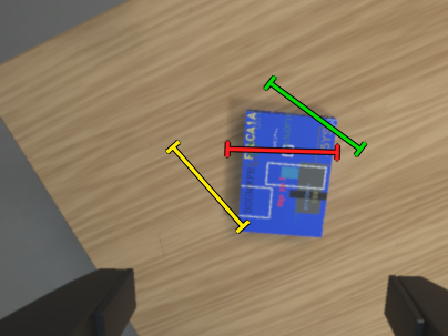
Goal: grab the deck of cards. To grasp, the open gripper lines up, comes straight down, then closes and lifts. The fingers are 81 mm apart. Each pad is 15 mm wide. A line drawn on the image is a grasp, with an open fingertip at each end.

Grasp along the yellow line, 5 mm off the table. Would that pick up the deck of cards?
No.
